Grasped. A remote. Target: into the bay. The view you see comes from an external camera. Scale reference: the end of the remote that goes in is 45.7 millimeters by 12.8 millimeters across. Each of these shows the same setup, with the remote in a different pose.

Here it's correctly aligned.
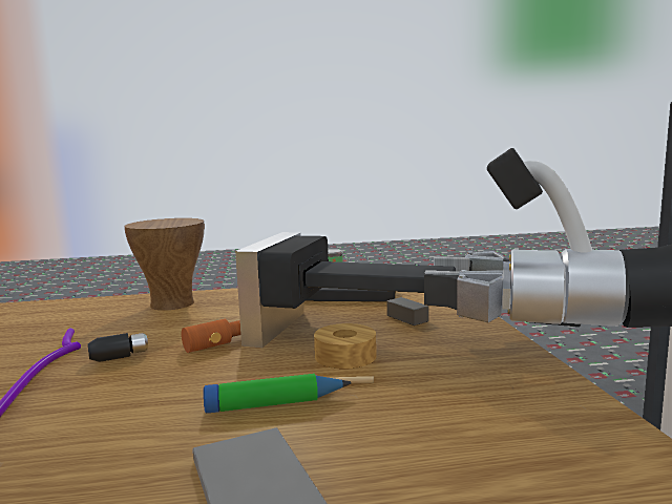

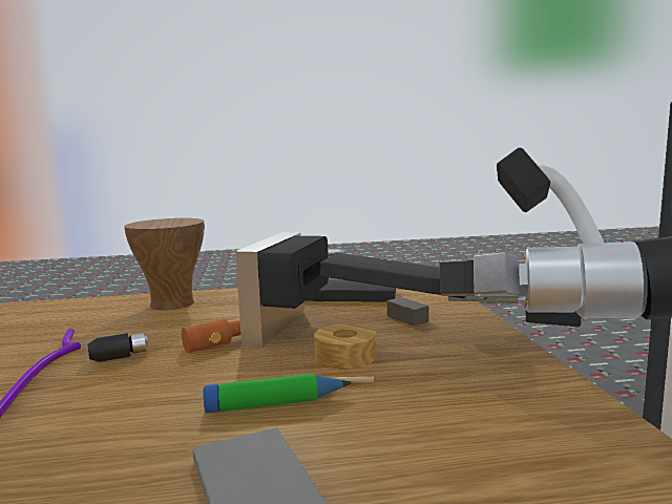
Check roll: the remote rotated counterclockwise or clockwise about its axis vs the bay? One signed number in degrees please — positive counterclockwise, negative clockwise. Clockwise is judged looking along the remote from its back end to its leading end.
-1.1
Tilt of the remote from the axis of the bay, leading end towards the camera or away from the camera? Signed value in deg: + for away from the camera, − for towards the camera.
-1.1
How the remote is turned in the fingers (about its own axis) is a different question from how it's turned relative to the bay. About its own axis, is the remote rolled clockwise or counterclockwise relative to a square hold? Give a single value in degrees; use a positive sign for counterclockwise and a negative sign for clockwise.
19.2
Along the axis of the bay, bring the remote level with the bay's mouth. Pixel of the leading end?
[314, 263]

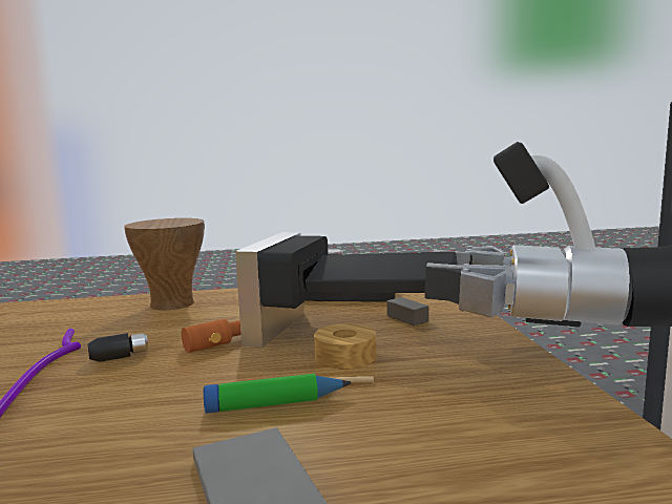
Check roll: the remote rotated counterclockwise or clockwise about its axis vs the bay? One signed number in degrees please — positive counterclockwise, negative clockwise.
17.8
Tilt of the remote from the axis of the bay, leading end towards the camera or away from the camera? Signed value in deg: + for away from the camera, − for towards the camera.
3.9
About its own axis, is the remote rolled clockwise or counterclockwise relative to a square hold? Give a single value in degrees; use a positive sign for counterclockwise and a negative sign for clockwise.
17.6
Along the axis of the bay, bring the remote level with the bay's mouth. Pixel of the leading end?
[313, 273]

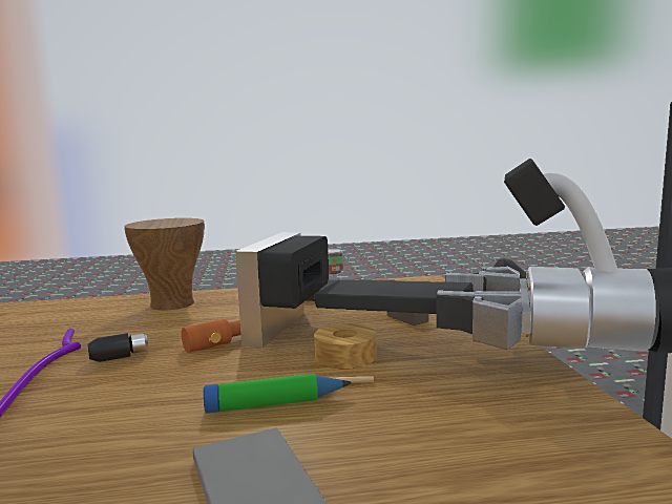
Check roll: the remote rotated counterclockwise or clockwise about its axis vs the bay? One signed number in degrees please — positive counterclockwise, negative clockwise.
1.4
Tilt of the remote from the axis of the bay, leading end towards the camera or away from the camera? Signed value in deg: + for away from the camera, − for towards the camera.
11.6
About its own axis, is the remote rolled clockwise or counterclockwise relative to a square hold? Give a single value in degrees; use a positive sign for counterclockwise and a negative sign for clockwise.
1.0
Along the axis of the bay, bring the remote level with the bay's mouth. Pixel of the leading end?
[311, 292]

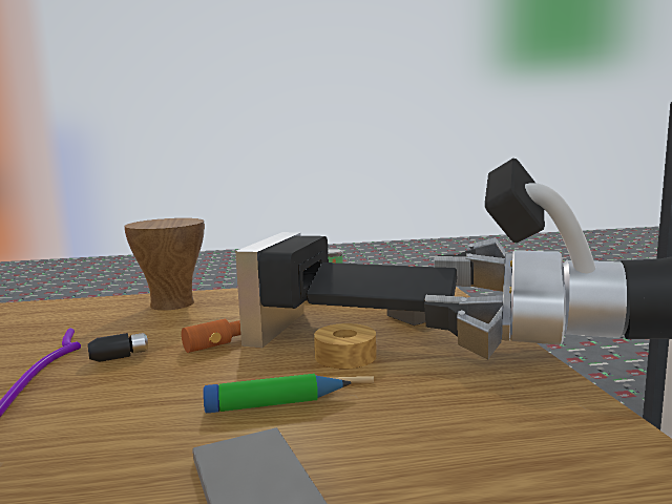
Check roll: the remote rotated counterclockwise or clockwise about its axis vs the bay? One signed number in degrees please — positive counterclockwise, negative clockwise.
23.6
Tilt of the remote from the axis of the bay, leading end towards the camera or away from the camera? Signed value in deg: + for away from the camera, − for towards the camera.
0.7
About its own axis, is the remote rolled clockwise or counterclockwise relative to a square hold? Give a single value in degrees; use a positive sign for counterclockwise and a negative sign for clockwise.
0.5
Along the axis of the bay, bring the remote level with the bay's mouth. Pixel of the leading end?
[313, 282]

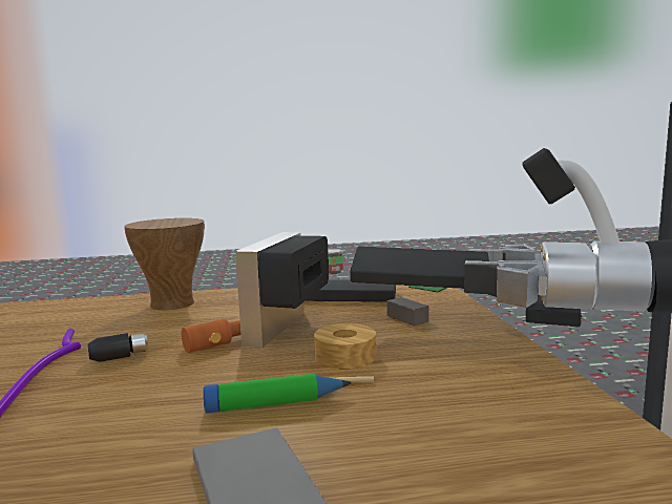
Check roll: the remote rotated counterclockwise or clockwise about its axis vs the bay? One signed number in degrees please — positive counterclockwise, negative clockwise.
18.7
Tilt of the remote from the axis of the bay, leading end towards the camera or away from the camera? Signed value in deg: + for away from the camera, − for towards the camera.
-6.9
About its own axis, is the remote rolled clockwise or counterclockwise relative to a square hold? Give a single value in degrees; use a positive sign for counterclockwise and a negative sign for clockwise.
18.6
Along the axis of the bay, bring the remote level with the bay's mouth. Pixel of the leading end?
[325, 262]

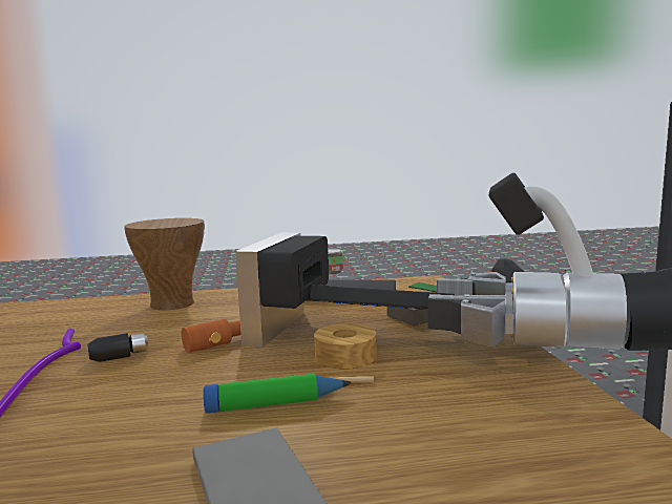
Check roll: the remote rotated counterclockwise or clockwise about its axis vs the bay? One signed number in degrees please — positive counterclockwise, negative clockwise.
-18.7
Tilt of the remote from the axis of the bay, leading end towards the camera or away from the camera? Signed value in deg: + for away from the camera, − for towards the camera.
-1.4
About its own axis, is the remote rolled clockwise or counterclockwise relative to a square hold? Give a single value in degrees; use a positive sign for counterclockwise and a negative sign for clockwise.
-18.7
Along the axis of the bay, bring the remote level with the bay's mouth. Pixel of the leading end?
[314, 293]

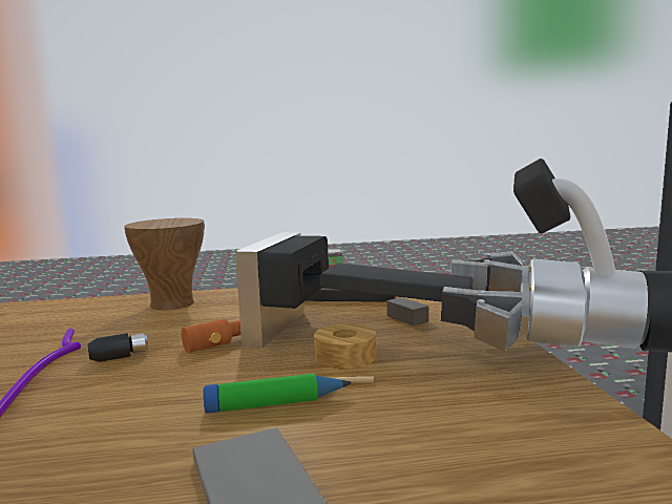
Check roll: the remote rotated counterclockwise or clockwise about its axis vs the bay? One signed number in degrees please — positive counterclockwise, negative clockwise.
-1.1
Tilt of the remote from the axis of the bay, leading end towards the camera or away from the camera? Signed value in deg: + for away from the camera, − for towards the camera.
-0.4
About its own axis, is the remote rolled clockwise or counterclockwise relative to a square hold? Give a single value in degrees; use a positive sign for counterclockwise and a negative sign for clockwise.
-12.0
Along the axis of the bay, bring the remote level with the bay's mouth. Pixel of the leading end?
[313, 273]
